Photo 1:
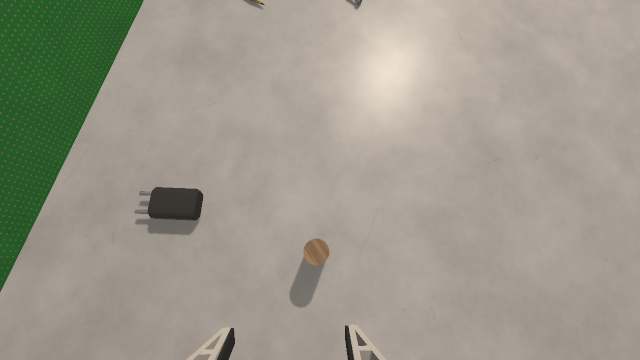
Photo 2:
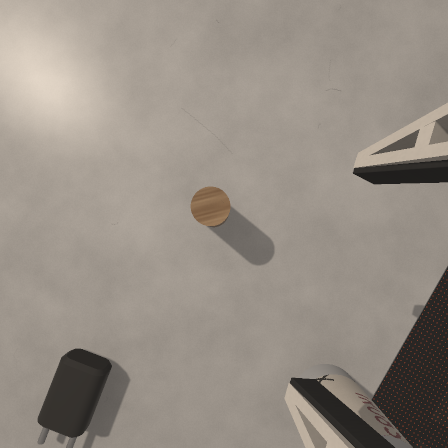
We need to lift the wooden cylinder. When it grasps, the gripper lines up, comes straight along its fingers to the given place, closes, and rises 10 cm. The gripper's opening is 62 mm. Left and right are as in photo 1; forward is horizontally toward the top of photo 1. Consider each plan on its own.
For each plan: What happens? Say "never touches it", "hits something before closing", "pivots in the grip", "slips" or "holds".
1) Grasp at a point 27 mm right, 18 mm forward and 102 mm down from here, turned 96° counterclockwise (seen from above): hits something before closing
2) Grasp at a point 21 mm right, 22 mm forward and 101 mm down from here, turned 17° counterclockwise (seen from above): never touches it
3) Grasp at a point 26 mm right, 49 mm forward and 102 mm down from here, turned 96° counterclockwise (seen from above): slips
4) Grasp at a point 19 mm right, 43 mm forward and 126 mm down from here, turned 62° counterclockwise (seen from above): hits something before closing
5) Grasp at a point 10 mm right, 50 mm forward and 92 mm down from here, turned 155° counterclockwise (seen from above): holds
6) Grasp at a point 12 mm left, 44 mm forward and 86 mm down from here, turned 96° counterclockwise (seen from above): never touches it
